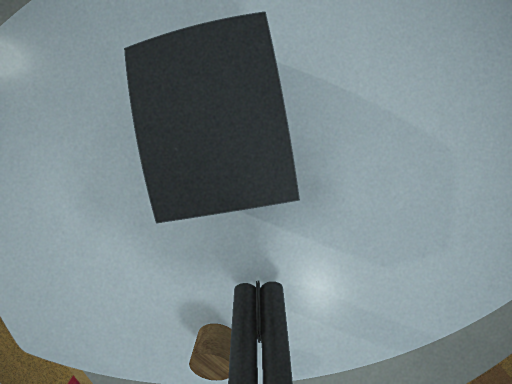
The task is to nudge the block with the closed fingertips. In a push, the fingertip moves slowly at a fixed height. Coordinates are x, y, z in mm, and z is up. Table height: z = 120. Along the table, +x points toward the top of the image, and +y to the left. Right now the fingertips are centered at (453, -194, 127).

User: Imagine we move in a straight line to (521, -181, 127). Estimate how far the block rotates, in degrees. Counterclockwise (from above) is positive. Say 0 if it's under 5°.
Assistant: 0
